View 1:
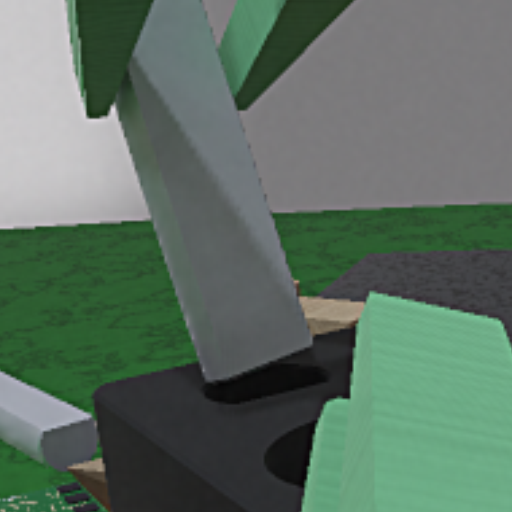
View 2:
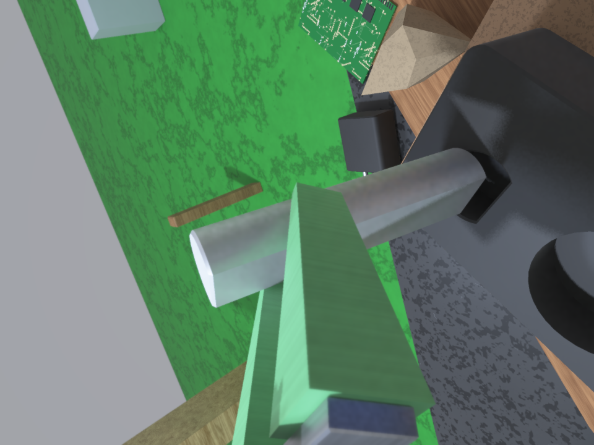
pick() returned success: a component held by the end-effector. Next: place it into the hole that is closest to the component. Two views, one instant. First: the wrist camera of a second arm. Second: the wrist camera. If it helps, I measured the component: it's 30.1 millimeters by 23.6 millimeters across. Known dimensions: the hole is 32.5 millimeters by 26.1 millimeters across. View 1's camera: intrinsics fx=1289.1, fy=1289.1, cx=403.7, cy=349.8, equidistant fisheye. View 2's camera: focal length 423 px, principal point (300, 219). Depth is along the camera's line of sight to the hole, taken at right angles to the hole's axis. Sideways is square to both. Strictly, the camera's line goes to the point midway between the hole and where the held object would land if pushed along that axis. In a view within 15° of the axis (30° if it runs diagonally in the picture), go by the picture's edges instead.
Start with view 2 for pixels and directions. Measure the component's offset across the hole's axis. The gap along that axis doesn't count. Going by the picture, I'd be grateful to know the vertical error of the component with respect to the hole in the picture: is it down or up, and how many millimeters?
Up, 5.3 mm
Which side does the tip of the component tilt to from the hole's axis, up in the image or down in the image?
Down
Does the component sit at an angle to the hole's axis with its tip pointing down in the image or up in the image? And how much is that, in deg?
Down, 9 deg
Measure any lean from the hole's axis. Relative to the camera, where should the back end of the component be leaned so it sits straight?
Toward the camera
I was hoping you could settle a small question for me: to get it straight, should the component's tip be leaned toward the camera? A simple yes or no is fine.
No
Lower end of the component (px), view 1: (261, 365)
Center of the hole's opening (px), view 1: (266, 383)
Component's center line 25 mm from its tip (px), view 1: (230, 274)
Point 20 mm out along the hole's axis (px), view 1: (257, 308)
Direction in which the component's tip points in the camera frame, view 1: [0.30, 0.94, 0.15]
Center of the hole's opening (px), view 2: (473, 188)
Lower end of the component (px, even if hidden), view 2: (461, 181)
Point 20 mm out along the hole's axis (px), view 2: (448, 204)
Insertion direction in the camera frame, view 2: [0.75, -0.37, 0.54]
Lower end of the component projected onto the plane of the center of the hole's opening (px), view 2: (466, 178)
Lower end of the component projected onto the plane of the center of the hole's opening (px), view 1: (262, 378)
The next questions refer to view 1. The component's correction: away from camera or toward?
Toward the camera.
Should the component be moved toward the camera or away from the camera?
toward the camera
